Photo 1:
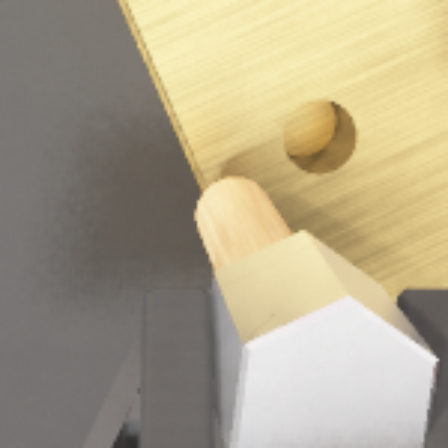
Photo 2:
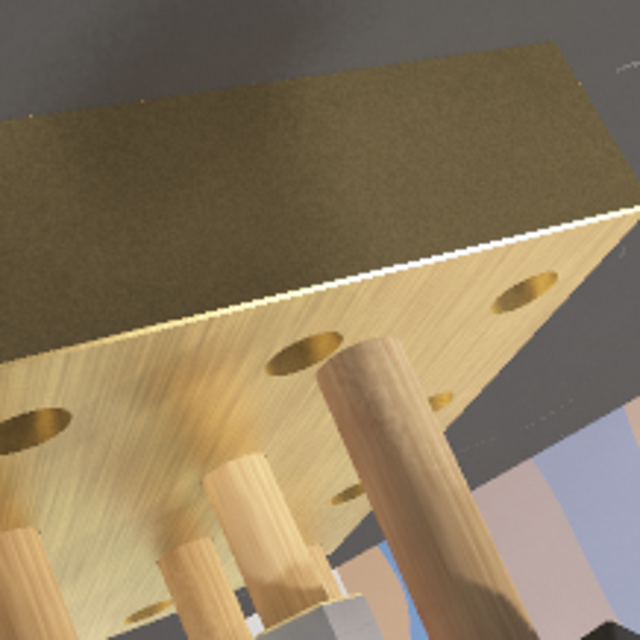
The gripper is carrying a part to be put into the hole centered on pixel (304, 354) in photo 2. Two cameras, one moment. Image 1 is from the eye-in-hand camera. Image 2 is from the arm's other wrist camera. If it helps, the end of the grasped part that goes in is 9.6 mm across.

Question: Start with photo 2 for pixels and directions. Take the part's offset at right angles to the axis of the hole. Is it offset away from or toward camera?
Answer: Toward
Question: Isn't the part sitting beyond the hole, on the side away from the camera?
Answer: No
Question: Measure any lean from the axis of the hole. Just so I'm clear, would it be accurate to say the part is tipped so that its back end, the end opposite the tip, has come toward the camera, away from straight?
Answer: Yes
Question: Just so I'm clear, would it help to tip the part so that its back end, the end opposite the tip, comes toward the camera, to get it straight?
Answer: No
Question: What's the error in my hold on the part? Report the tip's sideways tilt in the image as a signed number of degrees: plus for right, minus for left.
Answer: 1.7°
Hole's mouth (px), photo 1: x=320, y=136
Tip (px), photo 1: x=233, y=214
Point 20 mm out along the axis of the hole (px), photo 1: x=358, y=169
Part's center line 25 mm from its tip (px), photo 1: x=270, y=285
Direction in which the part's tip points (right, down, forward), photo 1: [-0.11, -0.09, 0.99]
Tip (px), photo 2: x=358, y=360
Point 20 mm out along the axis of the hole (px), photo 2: x=376, y=506
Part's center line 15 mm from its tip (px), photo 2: x=416, y=489
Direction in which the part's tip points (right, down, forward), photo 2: [-0.40, -0.86, 0.33]
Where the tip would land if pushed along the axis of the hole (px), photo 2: x=325, y=293
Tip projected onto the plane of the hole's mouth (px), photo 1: x=224, y=198
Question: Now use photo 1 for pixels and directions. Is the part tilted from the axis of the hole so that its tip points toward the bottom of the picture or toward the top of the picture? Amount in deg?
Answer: 2.6° up
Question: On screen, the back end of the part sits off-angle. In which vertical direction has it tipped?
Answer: Down
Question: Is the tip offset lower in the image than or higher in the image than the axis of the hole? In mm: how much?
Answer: 8.0 mm lower
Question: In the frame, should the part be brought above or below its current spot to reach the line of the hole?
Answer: Above
